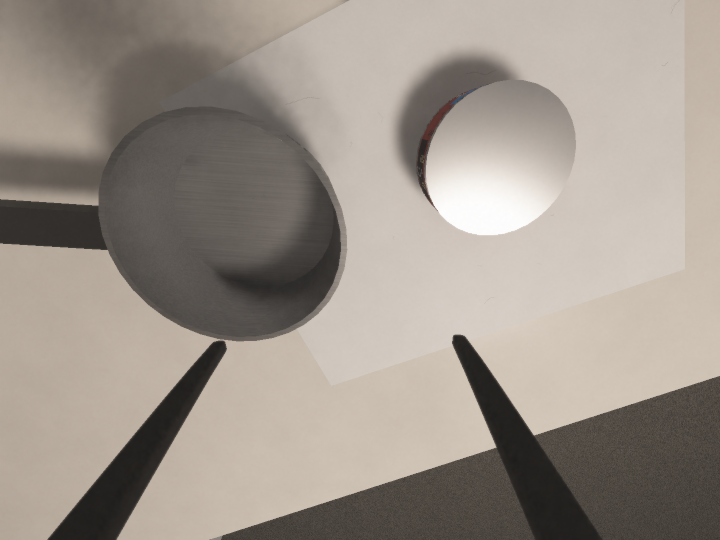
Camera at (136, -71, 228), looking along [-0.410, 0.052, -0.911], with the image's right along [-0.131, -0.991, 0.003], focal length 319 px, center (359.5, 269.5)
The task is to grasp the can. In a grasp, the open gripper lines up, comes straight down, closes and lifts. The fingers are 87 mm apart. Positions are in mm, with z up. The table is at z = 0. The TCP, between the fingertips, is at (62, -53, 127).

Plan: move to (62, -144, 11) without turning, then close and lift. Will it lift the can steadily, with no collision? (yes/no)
no
